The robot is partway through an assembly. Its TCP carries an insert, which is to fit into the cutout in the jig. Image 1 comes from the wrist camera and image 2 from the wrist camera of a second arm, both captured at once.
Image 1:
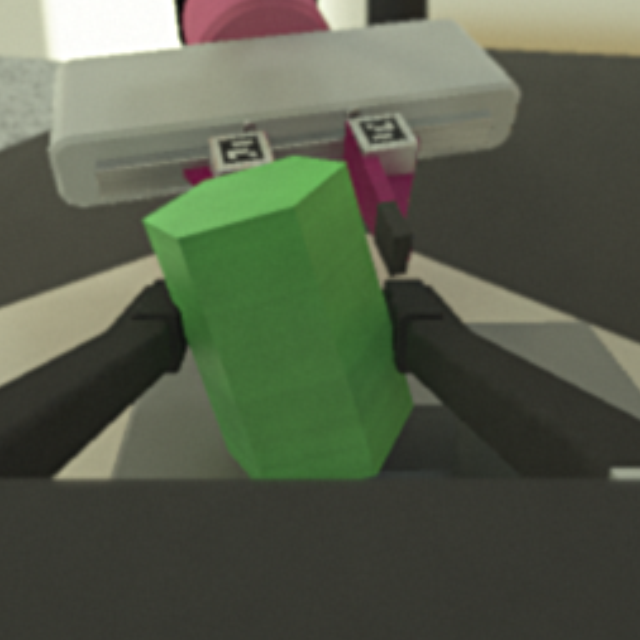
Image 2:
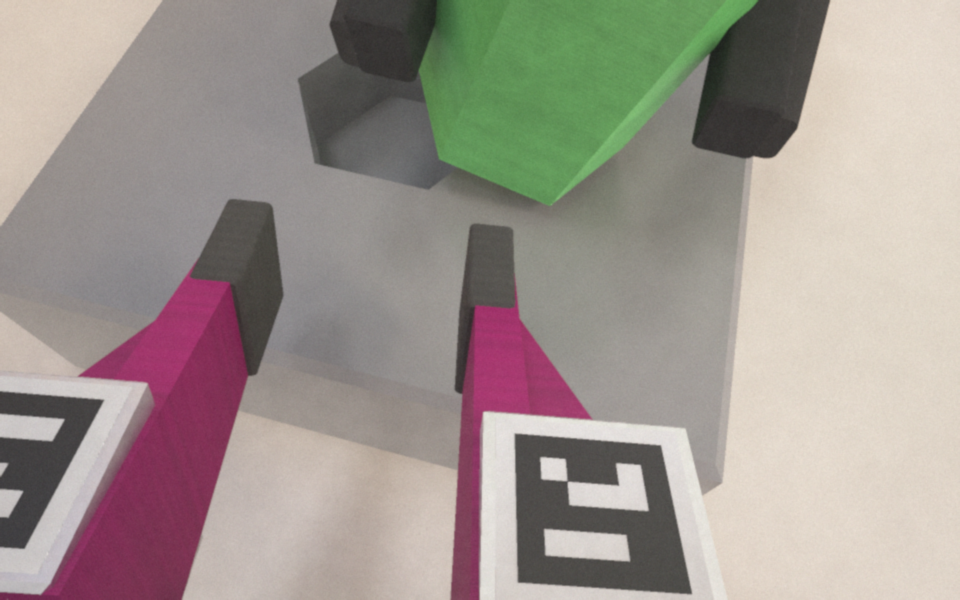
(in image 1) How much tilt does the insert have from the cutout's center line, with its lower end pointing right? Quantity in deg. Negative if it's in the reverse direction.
17
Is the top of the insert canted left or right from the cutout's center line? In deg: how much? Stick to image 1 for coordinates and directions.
Left, 17°
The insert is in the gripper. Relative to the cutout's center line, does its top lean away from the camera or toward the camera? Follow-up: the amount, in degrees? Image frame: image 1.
Away, 2°
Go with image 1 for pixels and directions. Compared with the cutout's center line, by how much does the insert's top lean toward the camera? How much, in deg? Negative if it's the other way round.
-2
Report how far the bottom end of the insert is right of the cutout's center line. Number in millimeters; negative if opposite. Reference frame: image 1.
-23
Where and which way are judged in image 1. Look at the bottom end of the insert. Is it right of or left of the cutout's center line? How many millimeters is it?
Left, 23 mm
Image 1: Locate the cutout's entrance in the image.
(429, 462)
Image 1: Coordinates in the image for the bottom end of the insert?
(320, 428)
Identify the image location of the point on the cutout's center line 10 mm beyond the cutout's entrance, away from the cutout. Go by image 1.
(432, 423)
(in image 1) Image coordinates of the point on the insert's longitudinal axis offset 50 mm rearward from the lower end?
(249, 210)
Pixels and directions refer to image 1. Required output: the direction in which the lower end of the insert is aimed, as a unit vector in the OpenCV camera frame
[0.28, 0.93, 0.24]
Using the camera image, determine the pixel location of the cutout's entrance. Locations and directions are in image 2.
(403, 101)
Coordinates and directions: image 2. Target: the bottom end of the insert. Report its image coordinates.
(521, 102)
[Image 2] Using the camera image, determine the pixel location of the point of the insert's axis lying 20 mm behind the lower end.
(566, 25)
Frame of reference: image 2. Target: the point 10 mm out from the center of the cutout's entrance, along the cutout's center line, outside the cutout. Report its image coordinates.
(398, 61)
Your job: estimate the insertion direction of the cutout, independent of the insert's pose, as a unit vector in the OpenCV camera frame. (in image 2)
[-0.02, 0.46, 0.89]
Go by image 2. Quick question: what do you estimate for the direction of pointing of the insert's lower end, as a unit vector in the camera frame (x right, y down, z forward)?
[-0.28, 0.31, 0.91]
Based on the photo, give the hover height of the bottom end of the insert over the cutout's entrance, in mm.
8 mm
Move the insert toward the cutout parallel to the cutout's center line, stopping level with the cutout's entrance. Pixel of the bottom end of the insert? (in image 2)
(518, 132)
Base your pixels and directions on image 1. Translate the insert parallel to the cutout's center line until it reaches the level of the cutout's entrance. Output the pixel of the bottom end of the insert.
(319, 458)
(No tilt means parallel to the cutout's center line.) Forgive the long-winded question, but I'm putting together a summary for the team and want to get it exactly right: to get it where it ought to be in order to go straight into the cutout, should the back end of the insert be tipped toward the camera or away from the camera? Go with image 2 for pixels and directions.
Away
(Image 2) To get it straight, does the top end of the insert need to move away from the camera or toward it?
Away
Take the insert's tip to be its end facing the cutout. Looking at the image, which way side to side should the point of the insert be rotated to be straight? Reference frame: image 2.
Right
